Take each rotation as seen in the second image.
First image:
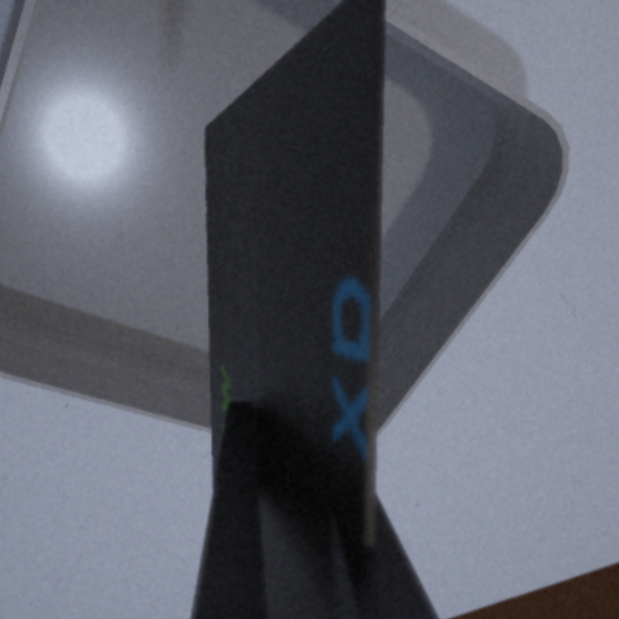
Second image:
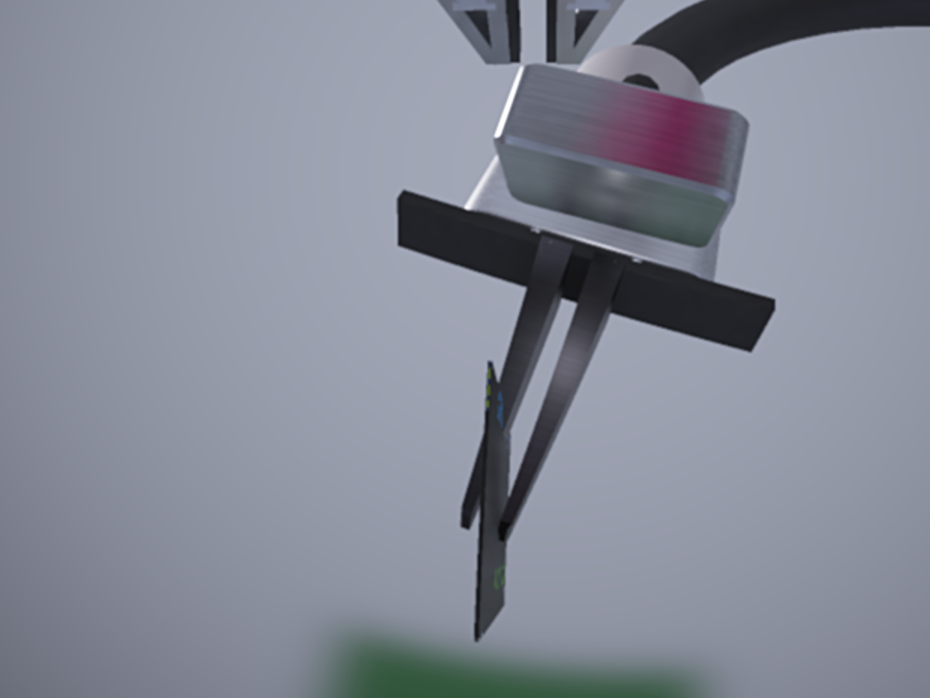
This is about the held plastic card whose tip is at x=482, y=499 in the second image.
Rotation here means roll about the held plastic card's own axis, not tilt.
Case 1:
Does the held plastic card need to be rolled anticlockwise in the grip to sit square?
No
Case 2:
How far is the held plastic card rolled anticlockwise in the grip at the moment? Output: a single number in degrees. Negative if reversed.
16
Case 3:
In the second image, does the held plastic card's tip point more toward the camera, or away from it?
Toward
